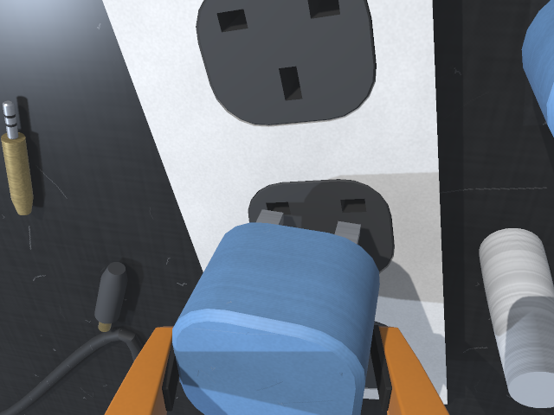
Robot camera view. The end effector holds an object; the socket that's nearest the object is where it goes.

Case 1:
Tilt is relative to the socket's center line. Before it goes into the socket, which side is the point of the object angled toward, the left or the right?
It's angled toward the right.
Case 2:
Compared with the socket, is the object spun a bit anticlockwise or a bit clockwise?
clockwise
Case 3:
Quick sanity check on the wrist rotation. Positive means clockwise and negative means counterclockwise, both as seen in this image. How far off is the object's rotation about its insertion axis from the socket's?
12°
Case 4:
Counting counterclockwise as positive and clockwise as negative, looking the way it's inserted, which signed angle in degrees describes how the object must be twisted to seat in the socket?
12°
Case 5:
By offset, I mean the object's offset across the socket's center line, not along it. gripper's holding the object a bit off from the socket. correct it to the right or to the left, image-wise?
to the right
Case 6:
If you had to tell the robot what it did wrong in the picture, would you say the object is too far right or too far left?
I'd say it's too far left.
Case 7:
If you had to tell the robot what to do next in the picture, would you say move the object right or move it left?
I'd say move it right.
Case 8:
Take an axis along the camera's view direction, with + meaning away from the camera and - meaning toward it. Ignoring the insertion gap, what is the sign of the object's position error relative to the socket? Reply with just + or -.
+
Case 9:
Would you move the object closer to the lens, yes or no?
Yes
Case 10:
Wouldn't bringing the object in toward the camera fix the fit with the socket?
Yes
